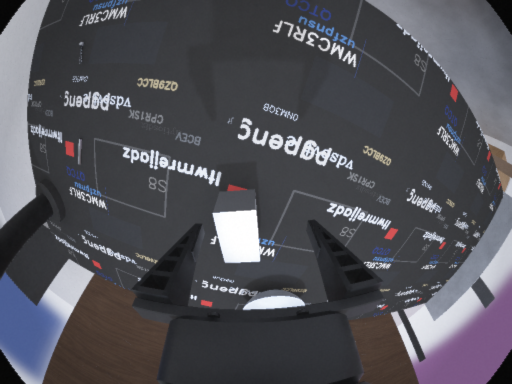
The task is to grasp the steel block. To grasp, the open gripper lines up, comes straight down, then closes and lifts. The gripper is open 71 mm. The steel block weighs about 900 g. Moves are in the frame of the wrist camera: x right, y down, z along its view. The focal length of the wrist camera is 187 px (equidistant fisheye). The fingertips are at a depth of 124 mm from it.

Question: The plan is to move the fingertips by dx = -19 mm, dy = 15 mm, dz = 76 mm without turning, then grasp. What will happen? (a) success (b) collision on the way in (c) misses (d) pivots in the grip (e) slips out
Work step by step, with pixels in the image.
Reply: Open fingertips: [206, 228] and [270, 226]
Their height above the table: 23 mm
Way in: clear.
The fingers overlap it by 20 mm from their tips.
Width at the pads: 39 mm
Once gripped, the pads press on it head-on.
Weight: about 900 g
Center of mass: [239, 227], 2 mm horizontally from the middle of where it's gripped
The pads can hold that.
Answer: a
